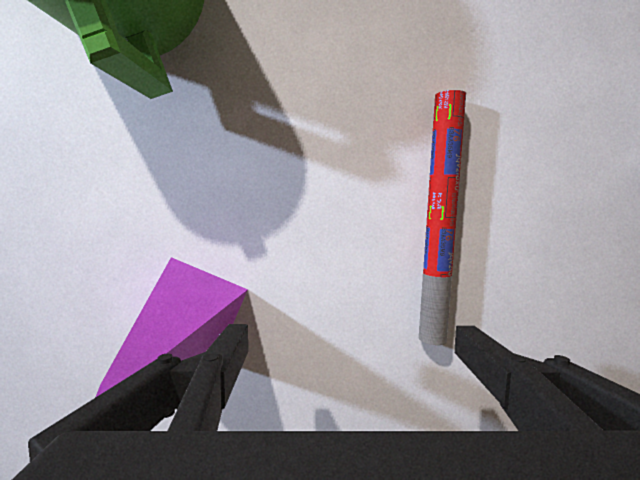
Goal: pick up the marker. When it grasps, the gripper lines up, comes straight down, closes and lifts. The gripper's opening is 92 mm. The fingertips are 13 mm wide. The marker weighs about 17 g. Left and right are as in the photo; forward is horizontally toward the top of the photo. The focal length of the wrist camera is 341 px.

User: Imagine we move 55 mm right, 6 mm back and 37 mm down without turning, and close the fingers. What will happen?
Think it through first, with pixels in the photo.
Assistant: Open fingertips: (361, 320) and (525, 321)
Their height above the table: 20 mm
Way in: clear.
Between the pads: nothing. They close 4 mm short of it.
Answer: The fingers miss it, and close on air.
